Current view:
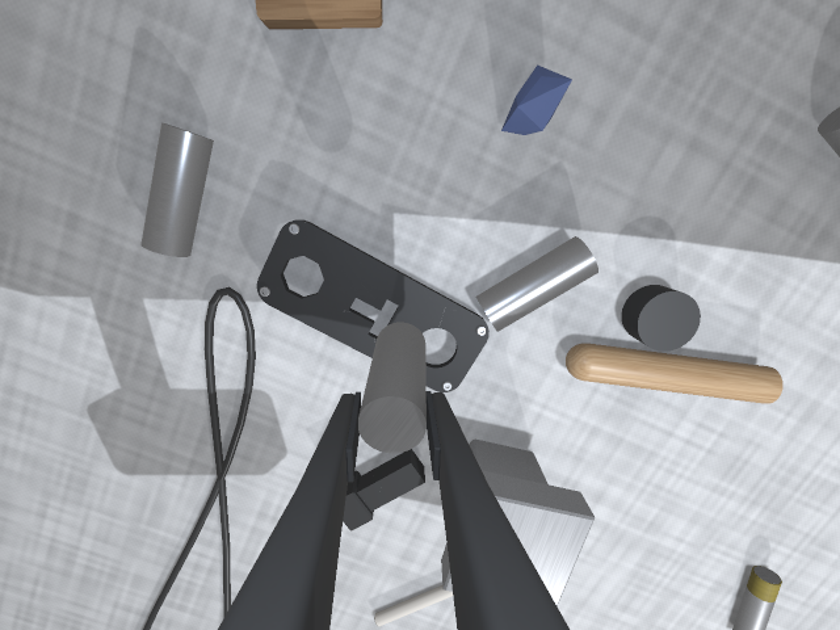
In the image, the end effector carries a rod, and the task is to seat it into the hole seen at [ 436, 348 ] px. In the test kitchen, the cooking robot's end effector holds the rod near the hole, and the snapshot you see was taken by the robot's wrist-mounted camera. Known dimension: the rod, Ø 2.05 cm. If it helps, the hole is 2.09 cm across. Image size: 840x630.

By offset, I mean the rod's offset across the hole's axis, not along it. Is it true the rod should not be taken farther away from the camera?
No
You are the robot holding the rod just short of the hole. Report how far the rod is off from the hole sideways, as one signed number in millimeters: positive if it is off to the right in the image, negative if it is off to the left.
-15.9 mm
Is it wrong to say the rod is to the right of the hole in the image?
Yes
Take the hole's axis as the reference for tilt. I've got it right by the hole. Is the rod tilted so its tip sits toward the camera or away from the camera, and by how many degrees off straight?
Tip toward the camera, 8°
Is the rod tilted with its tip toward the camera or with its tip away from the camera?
It's tilted 8° with its tip toward the camera.
